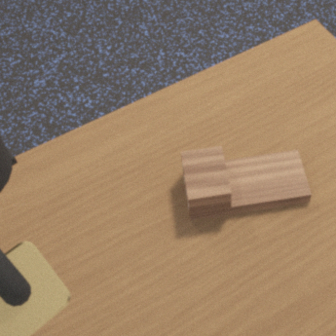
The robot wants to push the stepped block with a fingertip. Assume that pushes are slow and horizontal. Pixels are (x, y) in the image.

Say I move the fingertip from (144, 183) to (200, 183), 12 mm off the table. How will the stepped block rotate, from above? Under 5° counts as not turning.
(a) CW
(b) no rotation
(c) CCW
b
